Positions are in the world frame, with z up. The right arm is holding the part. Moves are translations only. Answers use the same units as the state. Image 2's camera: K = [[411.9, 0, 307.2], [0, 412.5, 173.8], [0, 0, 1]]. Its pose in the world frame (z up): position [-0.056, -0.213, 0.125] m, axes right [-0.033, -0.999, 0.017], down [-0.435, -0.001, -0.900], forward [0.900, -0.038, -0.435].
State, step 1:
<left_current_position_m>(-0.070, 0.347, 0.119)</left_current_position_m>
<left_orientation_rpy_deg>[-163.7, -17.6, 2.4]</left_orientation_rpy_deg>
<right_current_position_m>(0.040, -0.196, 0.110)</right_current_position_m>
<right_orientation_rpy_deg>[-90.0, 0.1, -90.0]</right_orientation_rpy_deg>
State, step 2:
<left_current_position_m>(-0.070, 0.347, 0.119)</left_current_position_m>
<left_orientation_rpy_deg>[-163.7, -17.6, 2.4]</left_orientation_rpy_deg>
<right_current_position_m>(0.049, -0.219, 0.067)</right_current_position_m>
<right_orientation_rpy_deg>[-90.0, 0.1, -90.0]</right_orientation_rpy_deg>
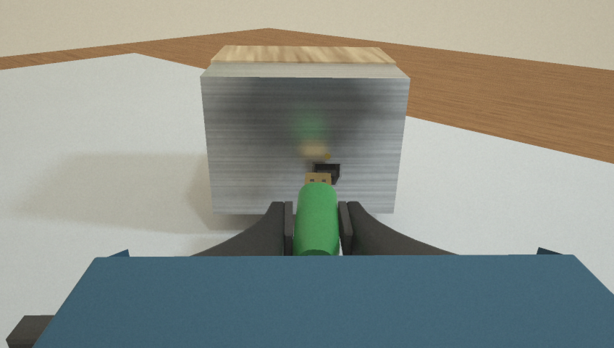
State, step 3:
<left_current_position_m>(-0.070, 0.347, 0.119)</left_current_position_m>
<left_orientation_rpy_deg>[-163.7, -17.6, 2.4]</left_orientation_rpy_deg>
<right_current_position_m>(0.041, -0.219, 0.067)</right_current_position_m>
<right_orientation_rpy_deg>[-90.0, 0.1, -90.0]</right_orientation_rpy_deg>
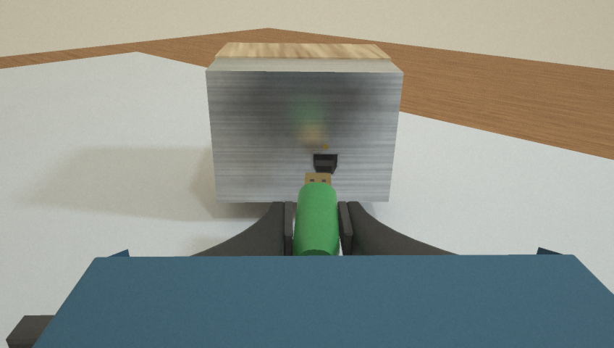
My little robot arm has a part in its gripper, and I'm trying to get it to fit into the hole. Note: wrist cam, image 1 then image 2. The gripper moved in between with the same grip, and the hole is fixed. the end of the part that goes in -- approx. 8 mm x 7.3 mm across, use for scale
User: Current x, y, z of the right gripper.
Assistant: (0.041, -0.219, 0.067)
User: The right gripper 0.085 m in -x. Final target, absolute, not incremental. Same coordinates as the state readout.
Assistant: (-0.044, -0.219, 0.067)
